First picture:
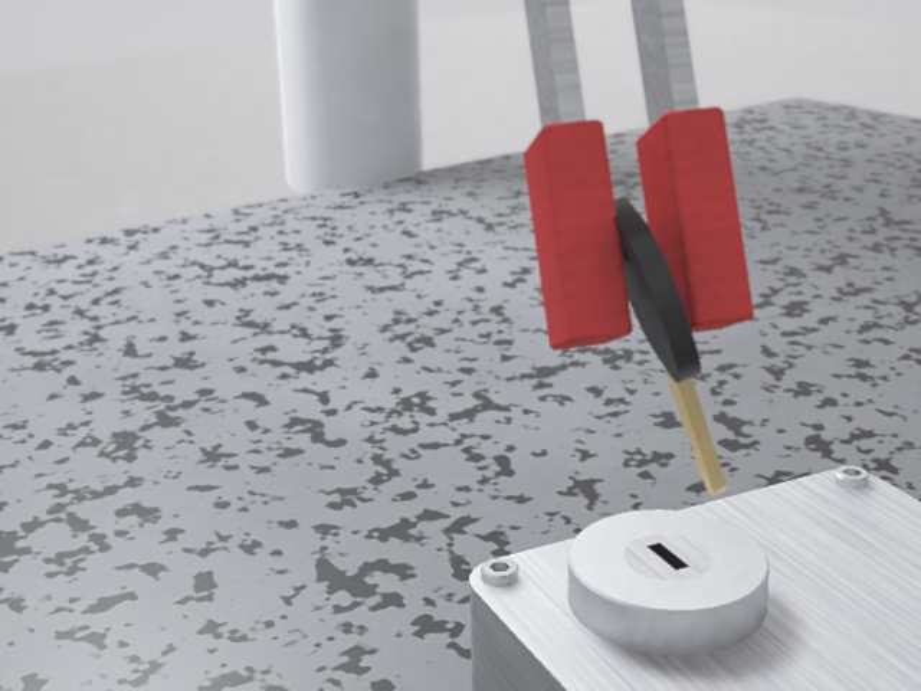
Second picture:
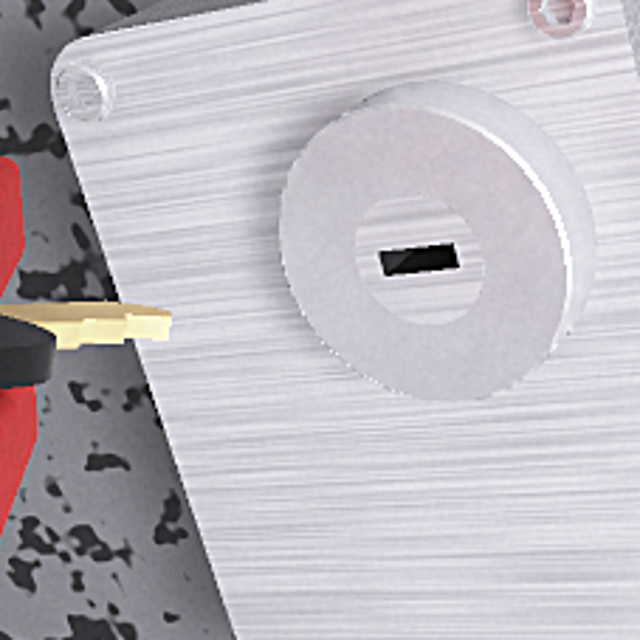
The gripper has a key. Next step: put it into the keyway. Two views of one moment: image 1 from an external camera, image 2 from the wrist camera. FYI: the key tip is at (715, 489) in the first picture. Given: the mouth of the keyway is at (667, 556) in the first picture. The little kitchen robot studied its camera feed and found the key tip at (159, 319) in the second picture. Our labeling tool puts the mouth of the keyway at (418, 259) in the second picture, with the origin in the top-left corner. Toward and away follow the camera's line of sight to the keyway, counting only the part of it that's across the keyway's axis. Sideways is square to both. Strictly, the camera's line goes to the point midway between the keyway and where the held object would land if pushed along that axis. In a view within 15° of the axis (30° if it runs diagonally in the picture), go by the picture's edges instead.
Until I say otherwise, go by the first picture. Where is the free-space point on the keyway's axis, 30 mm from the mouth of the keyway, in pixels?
(675, 381)

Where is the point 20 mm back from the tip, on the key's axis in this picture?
(678, 376)

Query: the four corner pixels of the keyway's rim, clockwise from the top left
(646, 546), (659, 542), (690, 566), (676, 570)

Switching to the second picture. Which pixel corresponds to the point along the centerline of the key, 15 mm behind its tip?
(50, 326)

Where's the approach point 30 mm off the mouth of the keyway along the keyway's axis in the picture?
(273, 391)

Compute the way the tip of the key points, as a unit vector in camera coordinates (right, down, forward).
[0.44, -0.05, 0.90]

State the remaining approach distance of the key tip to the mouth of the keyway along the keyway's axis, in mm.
20 mm

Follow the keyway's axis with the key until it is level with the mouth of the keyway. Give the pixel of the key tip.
(266, 240)

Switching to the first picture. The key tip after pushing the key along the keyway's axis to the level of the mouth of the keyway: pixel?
(708, 613)

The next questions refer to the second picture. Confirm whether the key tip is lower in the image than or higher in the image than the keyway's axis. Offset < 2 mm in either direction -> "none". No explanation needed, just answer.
Higher

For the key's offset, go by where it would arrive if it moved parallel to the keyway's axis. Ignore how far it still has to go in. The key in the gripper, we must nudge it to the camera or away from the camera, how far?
To the camera, 13 mm.

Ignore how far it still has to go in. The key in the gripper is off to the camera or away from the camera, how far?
Away from the camera, 13 mm.

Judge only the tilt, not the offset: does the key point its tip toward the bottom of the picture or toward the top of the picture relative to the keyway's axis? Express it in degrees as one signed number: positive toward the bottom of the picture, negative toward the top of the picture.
18.8

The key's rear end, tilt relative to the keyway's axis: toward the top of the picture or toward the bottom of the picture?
Up

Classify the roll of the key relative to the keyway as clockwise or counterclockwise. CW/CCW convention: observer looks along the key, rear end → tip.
Clockwise

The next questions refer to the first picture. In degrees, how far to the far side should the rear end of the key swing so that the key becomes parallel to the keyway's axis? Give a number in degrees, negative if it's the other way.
13.0

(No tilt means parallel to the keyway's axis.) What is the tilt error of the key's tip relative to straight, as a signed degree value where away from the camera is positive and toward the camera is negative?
+13.0°
